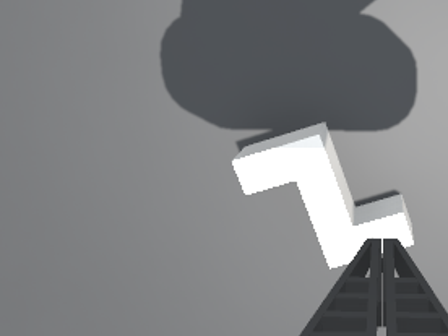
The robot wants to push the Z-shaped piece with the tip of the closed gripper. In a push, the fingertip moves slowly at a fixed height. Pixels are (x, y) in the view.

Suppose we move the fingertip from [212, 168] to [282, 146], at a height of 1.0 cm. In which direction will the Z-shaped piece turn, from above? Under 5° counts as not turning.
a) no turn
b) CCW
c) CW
c
